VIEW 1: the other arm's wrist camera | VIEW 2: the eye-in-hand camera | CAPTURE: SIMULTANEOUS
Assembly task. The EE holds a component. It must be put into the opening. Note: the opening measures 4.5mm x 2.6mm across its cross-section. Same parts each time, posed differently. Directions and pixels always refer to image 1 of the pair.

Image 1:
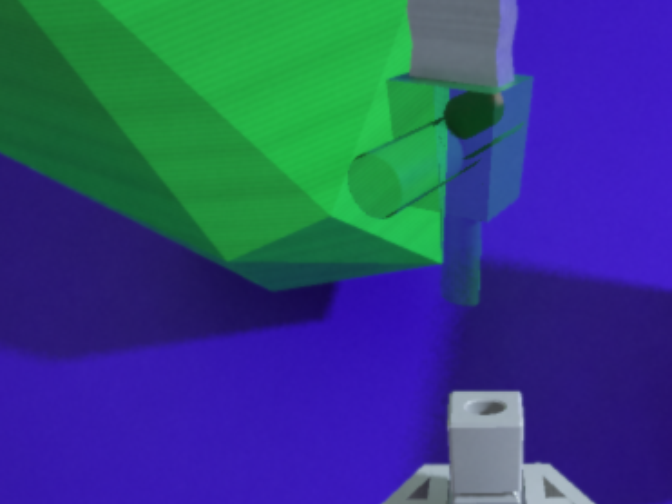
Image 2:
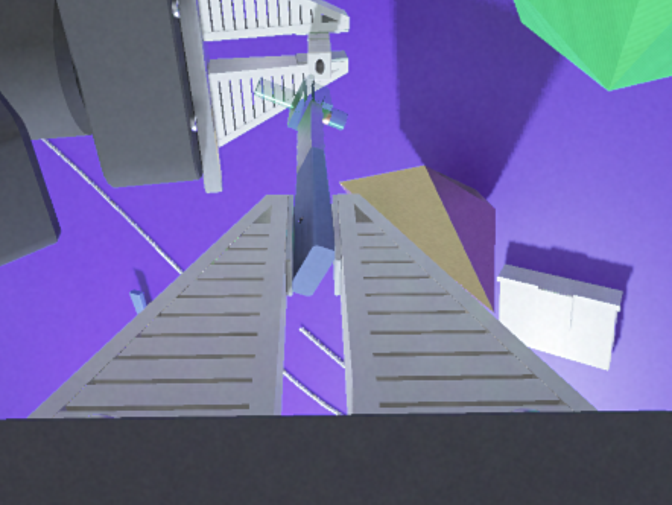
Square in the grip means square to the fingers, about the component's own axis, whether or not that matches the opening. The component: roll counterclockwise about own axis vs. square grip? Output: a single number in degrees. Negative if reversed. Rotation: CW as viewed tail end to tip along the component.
-24.4

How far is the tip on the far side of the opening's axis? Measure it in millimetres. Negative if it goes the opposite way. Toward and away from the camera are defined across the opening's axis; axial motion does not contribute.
-2.8

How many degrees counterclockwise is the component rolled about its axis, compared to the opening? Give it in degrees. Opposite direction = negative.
-25.8

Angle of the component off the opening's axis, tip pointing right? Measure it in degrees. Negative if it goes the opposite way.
-2.3

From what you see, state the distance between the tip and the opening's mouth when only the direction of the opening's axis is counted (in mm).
15.0

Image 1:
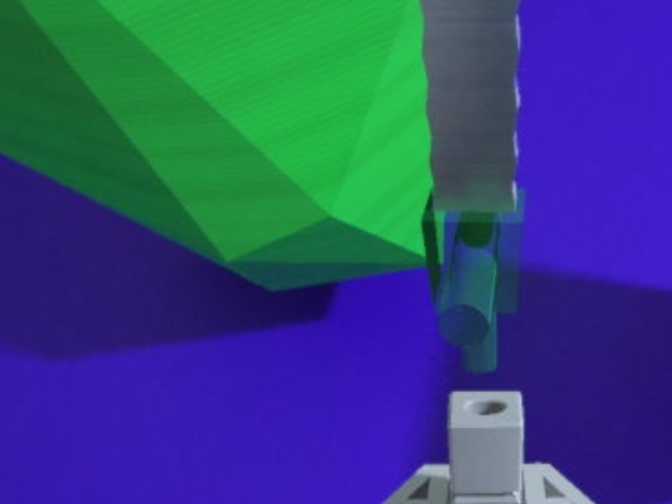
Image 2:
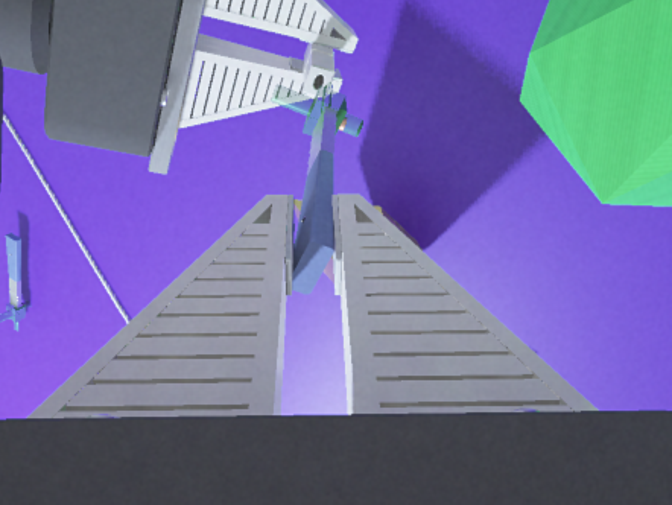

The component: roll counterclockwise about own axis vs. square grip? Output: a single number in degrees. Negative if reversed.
-22.5

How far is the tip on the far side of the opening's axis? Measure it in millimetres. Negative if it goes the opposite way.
2.2

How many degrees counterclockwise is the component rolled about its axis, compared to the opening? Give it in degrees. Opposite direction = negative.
-4.6

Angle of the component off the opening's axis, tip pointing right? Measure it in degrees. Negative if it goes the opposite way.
0.0

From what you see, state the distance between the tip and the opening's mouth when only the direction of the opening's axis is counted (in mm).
3.9

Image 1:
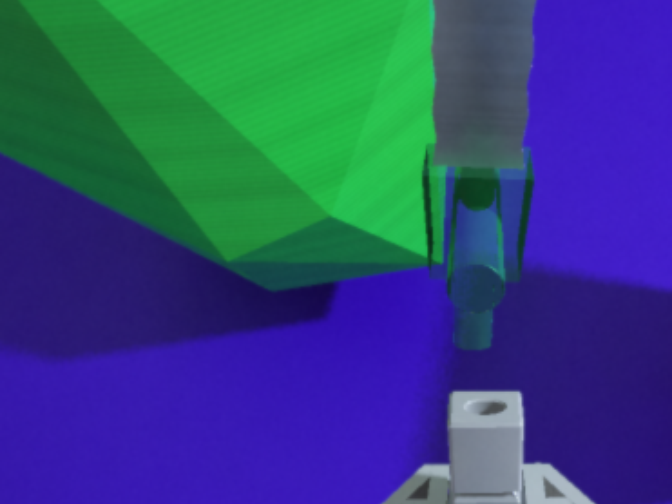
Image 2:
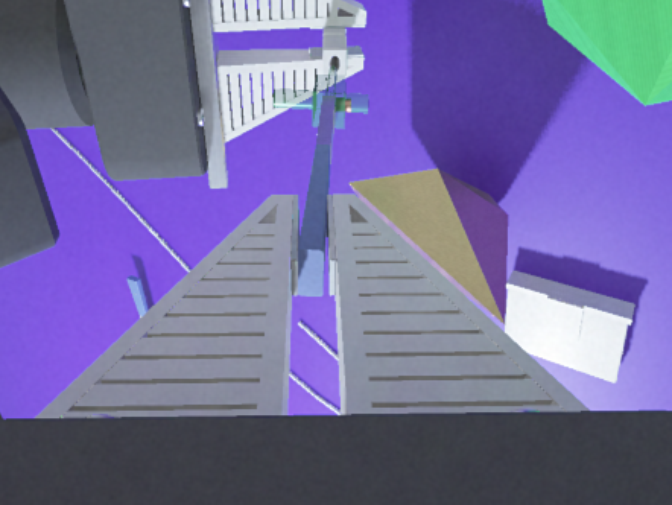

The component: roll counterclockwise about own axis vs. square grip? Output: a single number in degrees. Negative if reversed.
-0.5

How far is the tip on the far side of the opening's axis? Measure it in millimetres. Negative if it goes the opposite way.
-0.7

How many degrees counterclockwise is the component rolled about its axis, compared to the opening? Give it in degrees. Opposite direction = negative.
-0.2

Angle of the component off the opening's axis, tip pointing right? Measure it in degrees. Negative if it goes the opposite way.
-3.0

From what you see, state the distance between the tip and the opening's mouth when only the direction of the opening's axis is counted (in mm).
8.6
